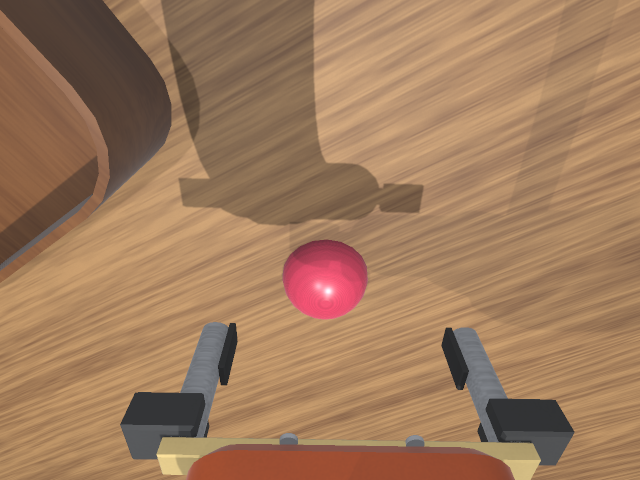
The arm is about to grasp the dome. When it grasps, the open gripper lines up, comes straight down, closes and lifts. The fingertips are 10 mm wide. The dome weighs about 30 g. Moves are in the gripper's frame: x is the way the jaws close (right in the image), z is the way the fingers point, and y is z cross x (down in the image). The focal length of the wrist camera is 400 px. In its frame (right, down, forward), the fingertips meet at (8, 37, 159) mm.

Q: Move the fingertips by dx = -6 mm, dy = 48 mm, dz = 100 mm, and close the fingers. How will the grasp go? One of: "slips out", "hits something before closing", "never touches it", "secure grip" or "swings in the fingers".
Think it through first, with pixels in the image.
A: Open fingertips: (260, 279) and (382, 281)
Their height above the table: 3 mm
Way in: clear.
The fingers overlap it by 26 mm from their tips.
Width at the pads: 56 mm
Once gripped, the pads press on it about 5° from head-on.
Weight: about 30 g
Center of mass: (325, 285), 1 mm horizontally from the middle of where it's gripped
The pads can hold that.
Answer: secure grip
